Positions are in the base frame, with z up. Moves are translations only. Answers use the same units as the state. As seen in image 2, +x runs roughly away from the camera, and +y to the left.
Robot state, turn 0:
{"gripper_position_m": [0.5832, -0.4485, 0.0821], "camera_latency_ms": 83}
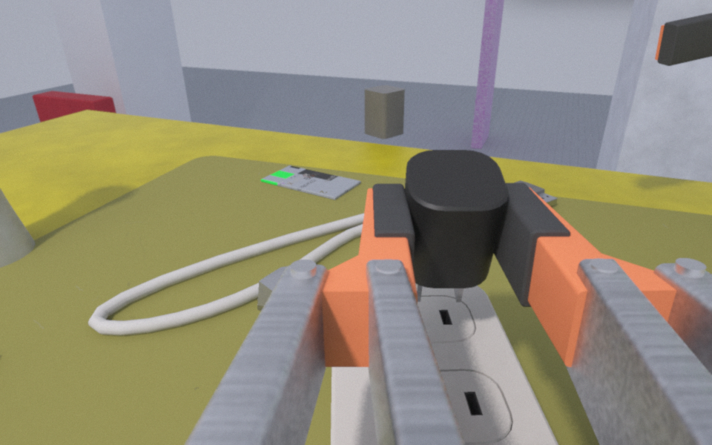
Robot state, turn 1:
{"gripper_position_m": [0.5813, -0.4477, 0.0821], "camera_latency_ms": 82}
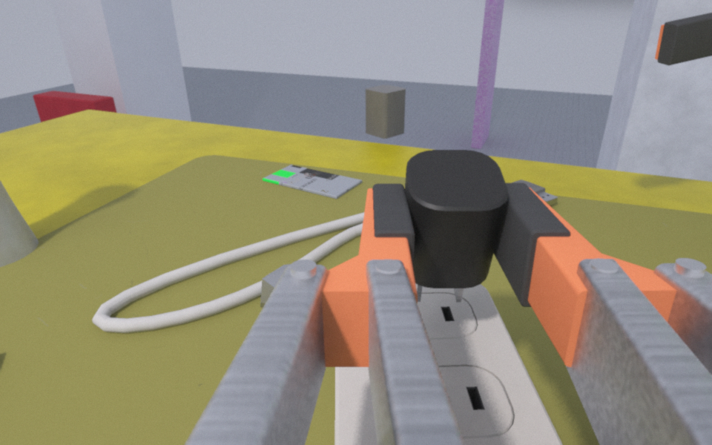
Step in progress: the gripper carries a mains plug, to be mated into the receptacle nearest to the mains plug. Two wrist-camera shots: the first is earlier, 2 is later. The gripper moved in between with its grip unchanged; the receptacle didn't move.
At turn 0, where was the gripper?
[0.5832, -0.4485, 0.0821]
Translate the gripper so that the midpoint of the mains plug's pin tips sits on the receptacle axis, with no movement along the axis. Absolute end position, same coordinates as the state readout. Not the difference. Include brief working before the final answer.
Now at [0.5813, -0.4477, 0.0821]
Move by [0.0024, 0.0021, 0.0000]
x: 0.5813 + 0.0024 = 0.5837
y: -0.4477 + 0.0021 = -0.4456
z: 0.0821 + 0.0000 = 0.0821
Answer: [0.5837, -0.4456, 0.0821]
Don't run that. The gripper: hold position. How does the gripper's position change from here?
[0.0000, 0.0000, 0.0000]
